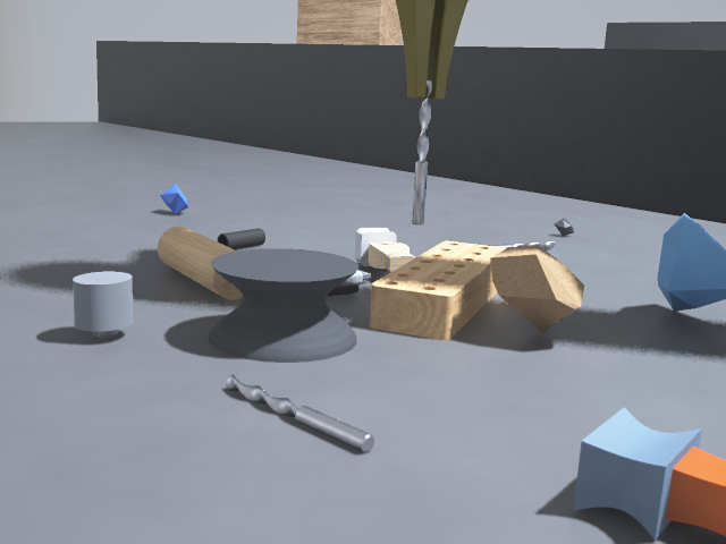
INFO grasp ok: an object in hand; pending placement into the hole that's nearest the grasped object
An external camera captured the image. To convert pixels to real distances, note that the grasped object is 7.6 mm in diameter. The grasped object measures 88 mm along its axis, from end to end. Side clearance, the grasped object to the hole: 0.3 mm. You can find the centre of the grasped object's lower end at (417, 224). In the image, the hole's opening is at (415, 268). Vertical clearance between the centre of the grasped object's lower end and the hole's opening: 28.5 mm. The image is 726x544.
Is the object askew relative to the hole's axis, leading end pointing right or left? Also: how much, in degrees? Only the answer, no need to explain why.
0°

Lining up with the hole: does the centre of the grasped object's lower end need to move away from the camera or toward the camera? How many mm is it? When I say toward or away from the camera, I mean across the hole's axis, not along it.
Unclear from this view: probably between 4.0 mm toward and 10.0 mm away. A closer look or another angle would help.
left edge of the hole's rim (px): (408, 267)
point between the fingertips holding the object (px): (425, 98)
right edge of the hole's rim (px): (421, 268)
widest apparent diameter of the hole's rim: 13 px
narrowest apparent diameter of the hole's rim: 3 px
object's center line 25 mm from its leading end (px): (420, 184)
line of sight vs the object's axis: 80°
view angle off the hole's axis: 77°
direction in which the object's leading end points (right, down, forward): [-0.05, 0.97, 0.24]
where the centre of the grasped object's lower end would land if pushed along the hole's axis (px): (414, 268)
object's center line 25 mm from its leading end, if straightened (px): (420, 184)
